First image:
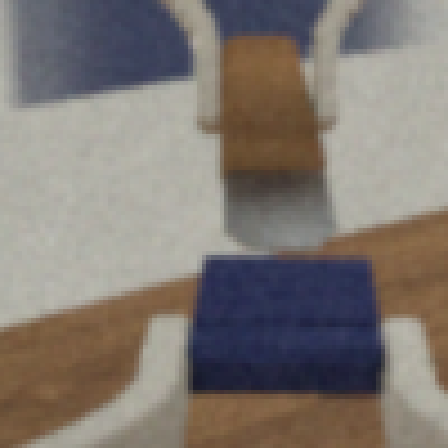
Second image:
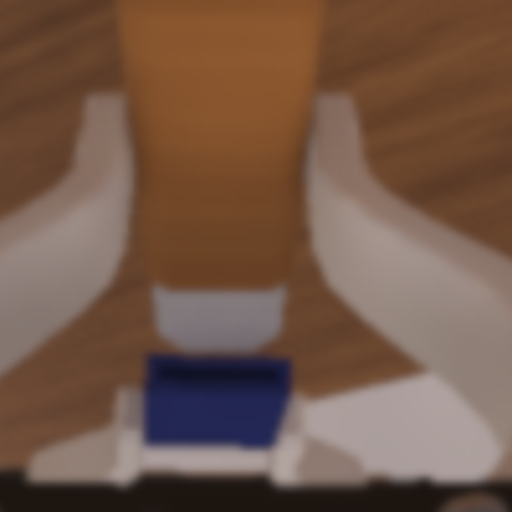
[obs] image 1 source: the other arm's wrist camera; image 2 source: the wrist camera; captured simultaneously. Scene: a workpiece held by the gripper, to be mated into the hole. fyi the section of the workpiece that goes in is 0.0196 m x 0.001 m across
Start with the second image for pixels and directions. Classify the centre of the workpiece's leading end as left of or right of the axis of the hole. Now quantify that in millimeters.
Left, 0.6 mm

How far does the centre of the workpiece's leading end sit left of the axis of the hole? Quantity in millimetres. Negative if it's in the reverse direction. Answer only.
0.6

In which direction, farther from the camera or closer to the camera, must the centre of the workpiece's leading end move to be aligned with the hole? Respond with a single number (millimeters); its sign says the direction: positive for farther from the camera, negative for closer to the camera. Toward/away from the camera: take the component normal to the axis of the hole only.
0.1

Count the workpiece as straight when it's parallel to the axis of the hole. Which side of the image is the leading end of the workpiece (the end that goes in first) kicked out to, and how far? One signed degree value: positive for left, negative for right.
-3°

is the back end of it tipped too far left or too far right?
left

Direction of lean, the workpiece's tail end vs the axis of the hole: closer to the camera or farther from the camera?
Closer

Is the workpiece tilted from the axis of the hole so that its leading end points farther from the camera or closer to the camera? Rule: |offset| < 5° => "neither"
neither

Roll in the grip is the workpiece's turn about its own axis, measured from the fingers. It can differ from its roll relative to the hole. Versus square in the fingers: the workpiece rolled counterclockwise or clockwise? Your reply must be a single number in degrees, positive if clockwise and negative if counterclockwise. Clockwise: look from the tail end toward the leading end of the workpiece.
0
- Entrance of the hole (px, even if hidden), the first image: (286, 278)
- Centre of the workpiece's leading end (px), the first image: (283, 249)
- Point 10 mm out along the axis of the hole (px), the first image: (287, 252)
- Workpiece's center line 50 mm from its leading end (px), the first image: (270, 145)
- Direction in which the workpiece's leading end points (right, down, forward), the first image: [0.06, 0.51, -0.86]
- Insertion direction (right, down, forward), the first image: [0.00, 0.47, -0.88]
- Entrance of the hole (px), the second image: (218, 374)
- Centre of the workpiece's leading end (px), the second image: (218, 349)
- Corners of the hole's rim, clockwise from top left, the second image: (158, 366), (277, 369), (278, 382), (158, 379)
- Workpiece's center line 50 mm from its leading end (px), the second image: (219, 207)
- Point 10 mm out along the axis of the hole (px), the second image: (222, 351)
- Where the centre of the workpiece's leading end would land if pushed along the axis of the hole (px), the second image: (214, 374)
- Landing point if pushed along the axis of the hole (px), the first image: (282, 278)
